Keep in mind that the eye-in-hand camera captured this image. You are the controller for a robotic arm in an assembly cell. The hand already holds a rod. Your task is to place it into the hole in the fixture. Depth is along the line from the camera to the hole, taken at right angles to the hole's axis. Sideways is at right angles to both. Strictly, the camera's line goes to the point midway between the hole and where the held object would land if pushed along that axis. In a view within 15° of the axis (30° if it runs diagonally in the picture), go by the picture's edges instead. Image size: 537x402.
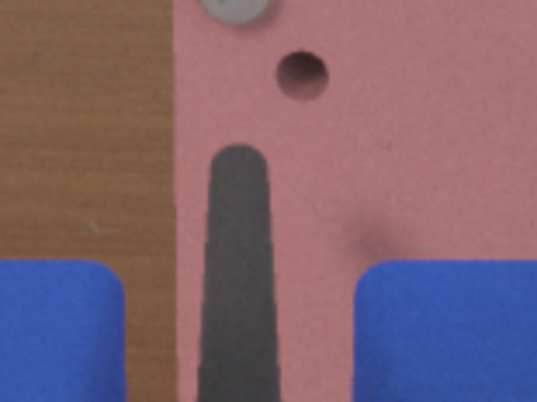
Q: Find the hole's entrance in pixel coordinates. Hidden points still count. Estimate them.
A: [302, 76]
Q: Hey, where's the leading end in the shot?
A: [239, 171]
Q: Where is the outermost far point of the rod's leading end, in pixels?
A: [228, 197]
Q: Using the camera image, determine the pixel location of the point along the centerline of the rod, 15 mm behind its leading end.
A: [239, 277]
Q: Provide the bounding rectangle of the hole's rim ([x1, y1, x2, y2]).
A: [275, 50, 328, 101]
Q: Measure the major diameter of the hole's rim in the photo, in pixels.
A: 54
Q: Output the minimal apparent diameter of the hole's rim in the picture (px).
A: 50
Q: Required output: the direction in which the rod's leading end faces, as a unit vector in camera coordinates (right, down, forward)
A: [0.00, -0.21, 0.98]
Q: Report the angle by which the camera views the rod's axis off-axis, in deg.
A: 23
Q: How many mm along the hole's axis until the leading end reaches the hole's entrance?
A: 19 mm
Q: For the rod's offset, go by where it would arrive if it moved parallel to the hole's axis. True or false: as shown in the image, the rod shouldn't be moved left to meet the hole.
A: True
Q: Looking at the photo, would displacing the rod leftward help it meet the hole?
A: No
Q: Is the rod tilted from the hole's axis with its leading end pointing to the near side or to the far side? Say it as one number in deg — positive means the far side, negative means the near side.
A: 4
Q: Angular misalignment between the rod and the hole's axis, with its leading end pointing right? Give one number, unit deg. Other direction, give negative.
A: -9
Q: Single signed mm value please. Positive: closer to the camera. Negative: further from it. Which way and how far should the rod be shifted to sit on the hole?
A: 1
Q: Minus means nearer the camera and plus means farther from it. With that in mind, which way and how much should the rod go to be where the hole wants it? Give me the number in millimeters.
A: -1 mm
